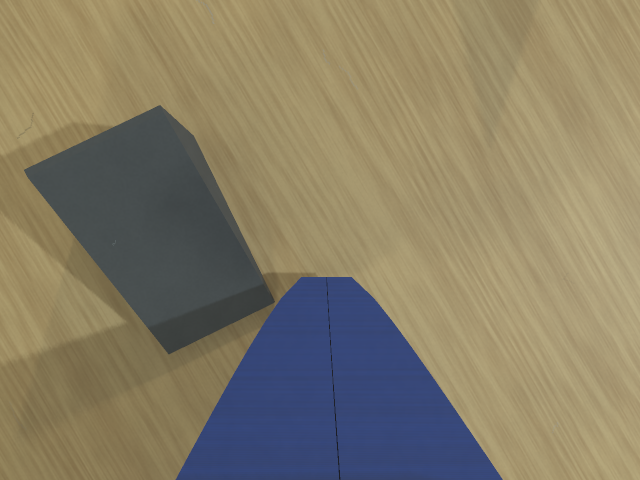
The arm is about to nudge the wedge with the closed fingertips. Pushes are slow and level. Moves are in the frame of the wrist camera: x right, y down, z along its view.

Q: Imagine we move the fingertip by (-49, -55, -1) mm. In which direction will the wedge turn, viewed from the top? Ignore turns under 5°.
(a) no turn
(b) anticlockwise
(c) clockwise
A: b
